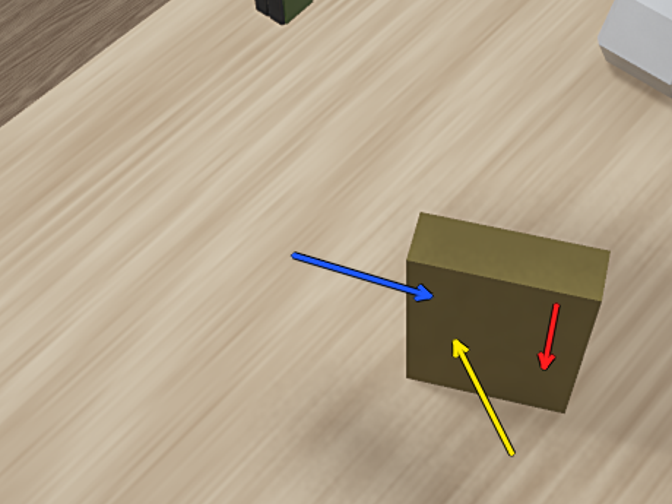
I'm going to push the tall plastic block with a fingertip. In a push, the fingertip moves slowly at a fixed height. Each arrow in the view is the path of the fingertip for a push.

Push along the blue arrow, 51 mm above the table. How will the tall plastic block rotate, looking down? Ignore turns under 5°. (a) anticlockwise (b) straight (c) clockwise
b
